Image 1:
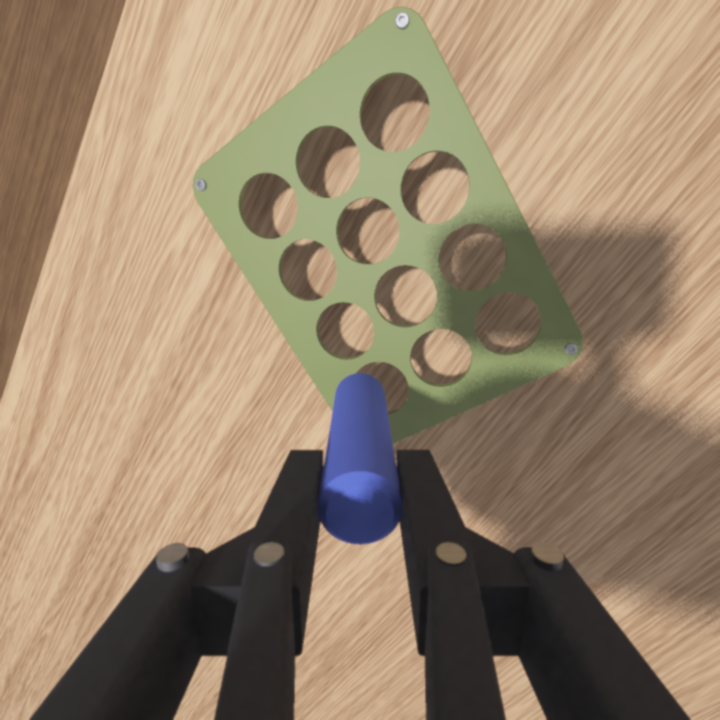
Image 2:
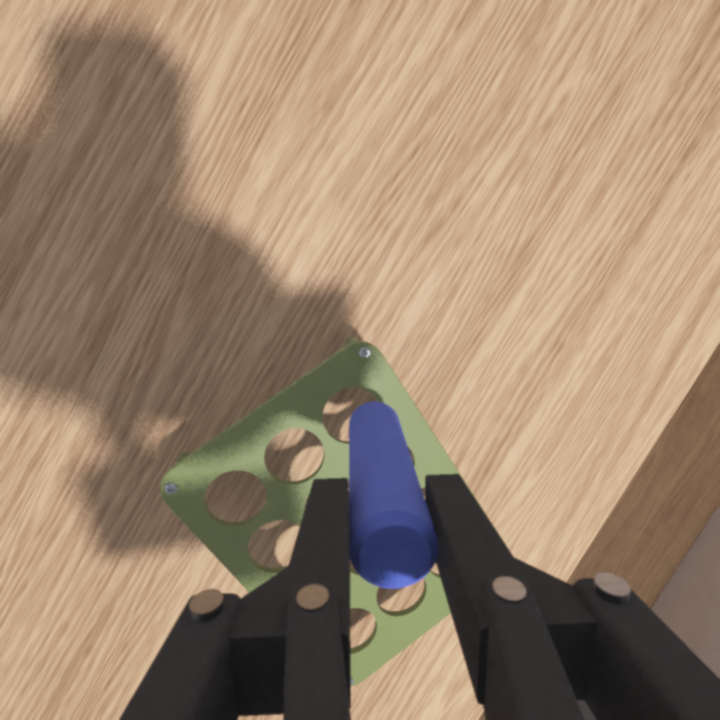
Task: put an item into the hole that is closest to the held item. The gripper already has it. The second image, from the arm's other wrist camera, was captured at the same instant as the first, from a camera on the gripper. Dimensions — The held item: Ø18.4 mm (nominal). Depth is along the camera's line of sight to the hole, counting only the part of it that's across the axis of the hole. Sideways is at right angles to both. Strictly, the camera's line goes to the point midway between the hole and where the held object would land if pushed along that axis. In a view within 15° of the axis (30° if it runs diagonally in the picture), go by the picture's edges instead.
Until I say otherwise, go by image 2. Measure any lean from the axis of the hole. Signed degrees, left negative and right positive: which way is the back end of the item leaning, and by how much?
-11°
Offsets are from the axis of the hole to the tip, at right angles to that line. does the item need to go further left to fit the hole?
yes
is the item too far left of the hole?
no
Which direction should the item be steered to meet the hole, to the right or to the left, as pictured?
It should be steered to the left.
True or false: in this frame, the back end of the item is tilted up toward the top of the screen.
False
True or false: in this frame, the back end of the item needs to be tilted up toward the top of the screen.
True
